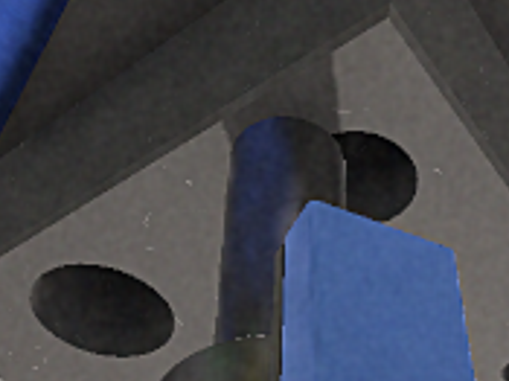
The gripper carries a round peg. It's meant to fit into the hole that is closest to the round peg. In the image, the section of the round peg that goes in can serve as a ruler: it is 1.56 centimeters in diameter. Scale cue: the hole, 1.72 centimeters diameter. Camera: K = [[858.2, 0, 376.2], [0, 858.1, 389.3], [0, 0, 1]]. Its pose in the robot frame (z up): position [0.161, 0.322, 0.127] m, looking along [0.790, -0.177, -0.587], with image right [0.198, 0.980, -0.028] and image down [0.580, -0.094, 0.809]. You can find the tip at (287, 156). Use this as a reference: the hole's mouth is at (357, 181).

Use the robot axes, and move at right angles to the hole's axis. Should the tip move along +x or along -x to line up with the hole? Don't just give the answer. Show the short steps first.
Move right ≈ 10.1 mm, along [0.32, 0.95, 0.00]
Move farther from the camera ≈ 3.4 mm, along [0.95, -0.32, 0.00]
x: 10.1 × 0.32 + 3.4 × 0.95 = 6.5 mm
Final answer: +x
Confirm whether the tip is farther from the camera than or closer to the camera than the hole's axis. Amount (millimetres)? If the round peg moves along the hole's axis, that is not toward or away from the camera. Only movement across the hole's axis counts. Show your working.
Tip at (287, 156), hole at (357, 181)
Gap along the axis ≈ 0.6 mm
Pushed straight in, it lands at (287, 153)
Its miss has a component of 19.5 px closer to the camera
Scale that way ≈ 5.67 px/mm
Offset = 19.5 / 5.67 = 3.4 mm
Final answer: 3.4 mm closer
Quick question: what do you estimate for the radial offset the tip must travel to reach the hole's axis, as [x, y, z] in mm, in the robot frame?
[6.5, 8.4, 0.0]
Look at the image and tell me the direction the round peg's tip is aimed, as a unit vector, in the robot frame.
[0.00, -0.08, -1.00]
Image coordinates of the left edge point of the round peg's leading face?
(244, 153)
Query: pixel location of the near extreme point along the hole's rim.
(364, 131)
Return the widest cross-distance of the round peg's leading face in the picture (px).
84
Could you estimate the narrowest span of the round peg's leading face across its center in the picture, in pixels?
68
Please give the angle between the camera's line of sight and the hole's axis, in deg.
40
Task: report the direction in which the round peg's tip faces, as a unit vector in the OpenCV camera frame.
[-0.05, -0.80, 0.60]
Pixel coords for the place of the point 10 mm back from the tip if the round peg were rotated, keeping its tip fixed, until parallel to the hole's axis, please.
(280, 206)
